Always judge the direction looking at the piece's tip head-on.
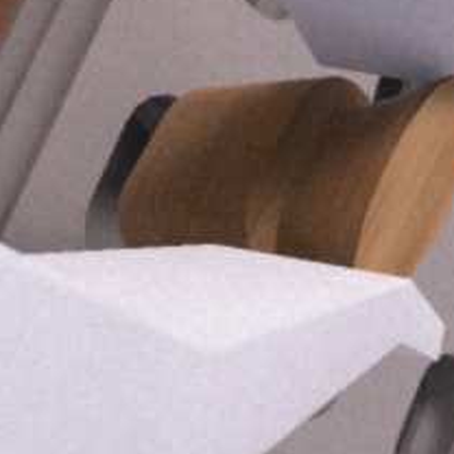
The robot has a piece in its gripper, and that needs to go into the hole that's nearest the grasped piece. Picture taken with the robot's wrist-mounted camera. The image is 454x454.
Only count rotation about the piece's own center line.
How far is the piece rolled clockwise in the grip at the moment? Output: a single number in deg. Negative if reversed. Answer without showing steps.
-21.4
